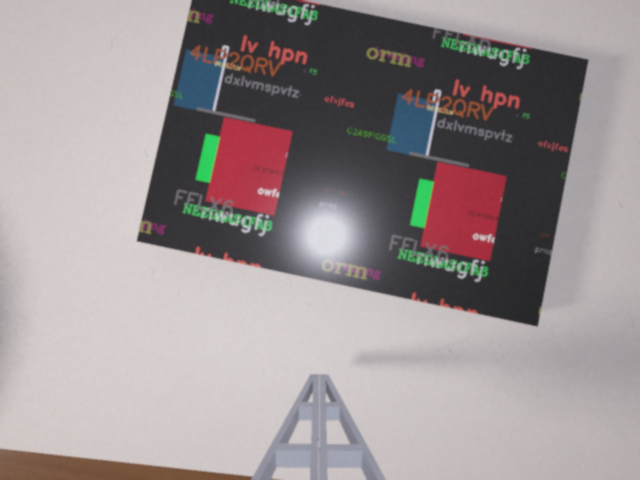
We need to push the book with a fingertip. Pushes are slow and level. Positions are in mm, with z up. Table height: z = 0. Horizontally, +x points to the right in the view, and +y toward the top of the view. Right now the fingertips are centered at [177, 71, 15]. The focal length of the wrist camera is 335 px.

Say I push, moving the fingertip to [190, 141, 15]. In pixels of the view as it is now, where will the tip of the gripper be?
[347, 228]

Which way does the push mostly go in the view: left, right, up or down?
up

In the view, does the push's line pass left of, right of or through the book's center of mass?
Through it

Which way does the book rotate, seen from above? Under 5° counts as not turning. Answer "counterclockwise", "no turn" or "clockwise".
no turn

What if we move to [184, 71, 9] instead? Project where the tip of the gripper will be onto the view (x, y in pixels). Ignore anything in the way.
[333, 375]
